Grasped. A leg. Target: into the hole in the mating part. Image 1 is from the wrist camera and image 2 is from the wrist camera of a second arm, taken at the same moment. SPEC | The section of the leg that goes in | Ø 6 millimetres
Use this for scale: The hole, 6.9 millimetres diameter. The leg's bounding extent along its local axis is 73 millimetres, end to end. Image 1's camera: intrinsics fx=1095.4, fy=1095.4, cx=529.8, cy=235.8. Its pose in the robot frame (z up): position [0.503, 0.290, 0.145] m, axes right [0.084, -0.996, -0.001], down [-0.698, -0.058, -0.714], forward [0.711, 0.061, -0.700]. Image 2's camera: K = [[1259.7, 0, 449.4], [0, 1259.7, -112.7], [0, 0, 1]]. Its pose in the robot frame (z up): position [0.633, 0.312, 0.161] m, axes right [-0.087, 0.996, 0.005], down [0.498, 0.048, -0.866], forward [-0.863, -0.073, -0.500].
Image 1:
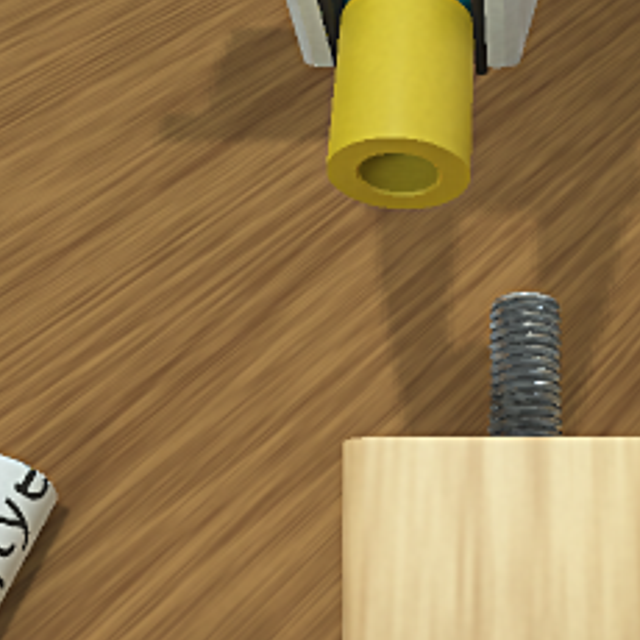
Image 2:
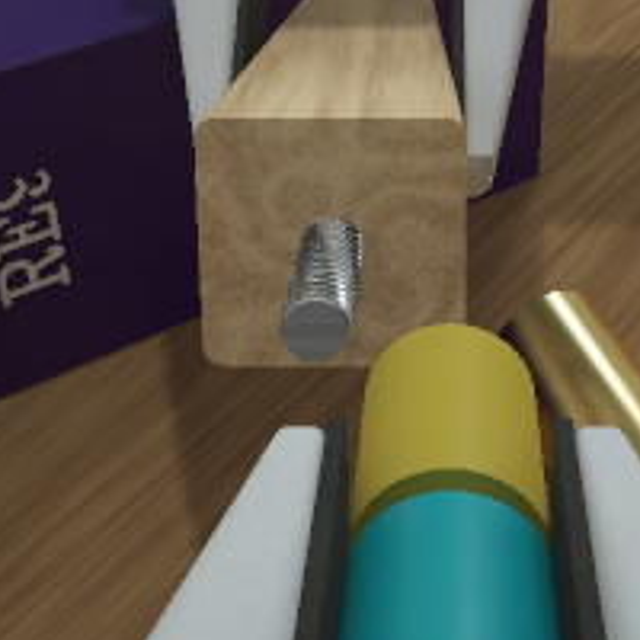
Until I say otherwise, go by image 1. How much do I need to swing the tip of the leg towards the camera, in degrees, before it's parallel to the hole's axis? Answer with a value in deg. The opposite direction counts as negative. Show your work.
Tip at (525, 305)
20 mm back along its center line: (525, 553)
If it were straight, that would be at (525, 553)
The difference has a component of 0.0 px away from the camera
At about 2.76 px/mm, that's 0.0 / 2.76 = 0.0 mm
Its back end leans asin(0.0 / 20) = 0° that way
Answer: 0
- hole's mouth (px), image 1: (398, 175)
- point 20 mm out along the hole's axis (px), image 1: (385, 398)
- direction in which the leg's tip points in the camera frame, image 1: [0.00, -0.89, 0.45]
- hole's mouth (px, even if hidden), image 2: (449, 401)
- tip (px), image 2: (315, 331)
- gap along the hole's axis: 11.6 mm
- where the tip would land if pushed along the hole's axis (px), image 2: (298, 418)
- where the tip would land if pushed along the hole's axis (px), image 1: (525, 183)

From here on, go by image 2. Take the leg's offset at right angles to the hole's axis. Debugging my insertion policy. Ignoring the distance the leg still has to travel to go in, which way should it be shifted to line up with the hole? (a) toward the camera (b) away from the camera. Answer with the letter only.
a

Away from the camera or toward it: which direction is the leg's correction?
Toward the camera.
